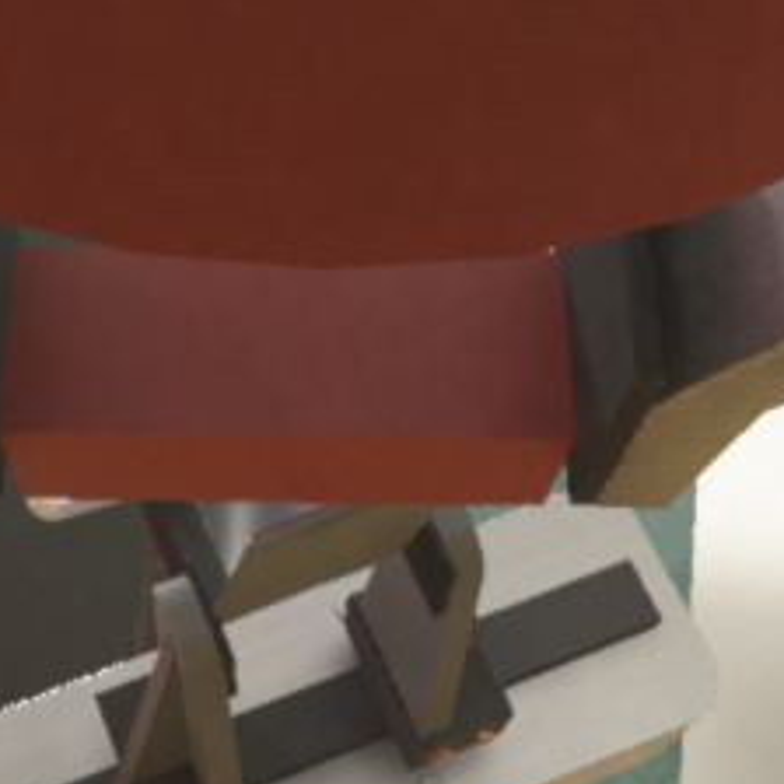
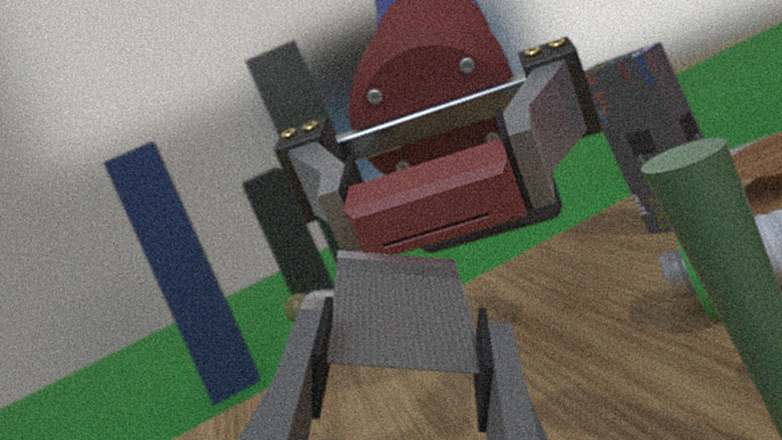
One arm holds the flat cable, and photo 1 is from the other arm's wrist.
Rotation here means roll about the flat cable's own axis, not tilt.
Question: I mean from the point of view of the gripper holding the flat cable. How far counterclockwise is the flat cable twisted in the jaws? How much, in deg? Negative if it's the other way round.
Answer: -3

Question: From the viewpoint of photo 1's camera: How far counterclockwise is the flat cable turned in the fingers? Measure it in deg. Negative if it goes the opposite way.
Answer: 3

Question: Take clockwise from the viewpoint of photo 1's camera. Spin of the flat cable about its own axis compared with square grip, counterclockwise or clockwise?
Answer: counterclockwise
